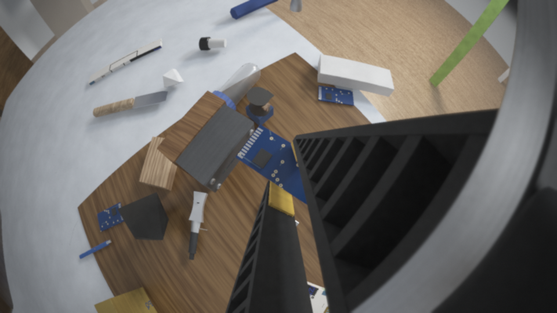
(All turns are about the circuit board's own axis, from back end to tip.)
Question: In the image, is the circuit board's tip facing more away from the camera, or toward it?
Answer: away

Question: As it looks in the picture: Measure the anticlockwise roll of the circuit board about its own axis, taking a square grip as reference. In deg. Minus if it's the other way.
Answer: -27

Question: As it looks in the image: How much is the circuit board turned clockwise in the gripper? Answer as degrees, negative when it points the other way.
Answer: +27

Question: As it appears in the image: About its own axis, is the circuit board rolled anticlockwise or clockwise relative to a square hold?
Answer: clockwise

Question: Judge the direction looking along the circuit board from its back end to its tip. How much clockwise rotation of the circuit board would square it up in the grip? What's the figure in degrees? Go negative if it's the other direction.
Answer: -27
